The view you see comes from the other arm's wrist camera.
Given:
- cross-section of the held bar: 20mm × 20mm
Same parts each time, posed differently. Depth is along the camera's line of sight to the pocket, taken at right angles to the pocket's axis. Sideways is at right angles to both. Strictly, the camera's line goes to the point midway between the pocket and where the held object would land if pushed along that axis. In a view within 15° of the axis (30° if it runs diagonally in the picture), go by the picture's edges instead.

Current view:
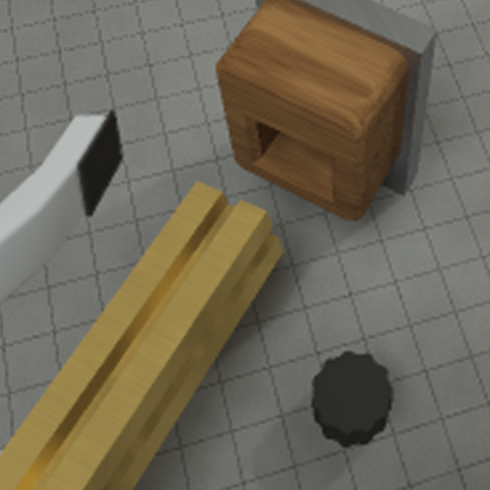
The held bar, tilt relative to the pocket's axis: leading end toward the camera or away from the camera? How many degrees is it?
0.0°

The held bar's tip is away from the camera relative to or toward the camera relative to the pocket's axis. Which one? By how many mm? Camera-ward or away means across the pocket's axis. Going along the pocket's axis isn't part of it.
toward, 1 mm
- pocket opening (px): (291, 160)
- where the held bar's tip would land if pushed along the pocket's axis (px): (283, 153)

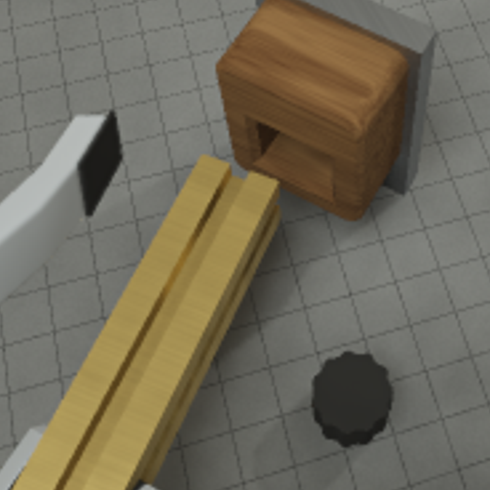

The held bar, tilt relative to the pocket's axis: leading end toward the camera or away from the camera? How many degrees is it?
away, 4.4°

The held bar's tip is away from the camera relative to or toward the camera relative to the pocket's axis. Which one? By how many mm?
0 mm
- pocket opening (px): (291, 160)
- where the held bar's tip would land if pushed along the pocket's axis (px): (270, 146)

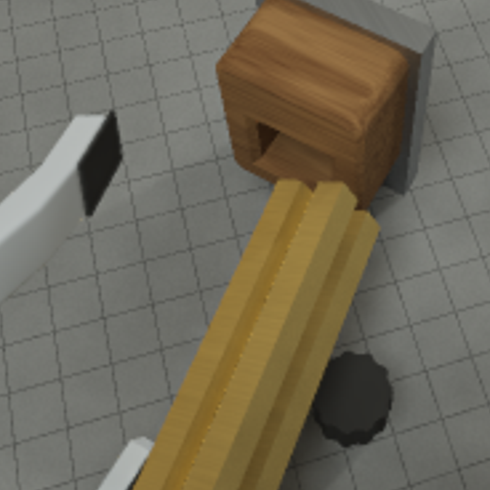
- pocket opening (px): (291, 160)
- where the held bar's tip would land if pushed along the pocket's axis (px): (340, 186)

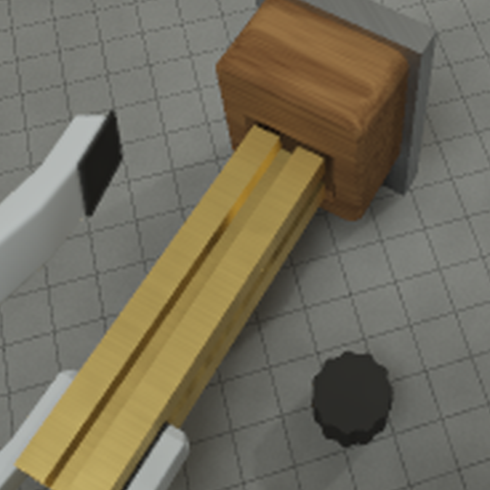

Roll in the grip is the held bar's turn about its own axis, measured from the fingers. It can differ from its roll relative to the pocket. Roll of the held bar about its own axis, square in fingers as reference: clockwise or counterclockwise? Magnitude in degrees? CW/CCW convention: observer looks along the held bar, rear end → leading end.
0.0°

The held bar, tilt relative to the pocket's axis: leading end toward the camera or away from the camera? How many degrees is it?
0.0°

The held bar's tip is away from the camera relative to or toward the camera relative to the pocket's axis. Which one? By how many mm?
0 mm
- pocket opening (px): (291, 160)
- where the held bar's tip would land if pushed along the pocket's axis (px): (291, 160)
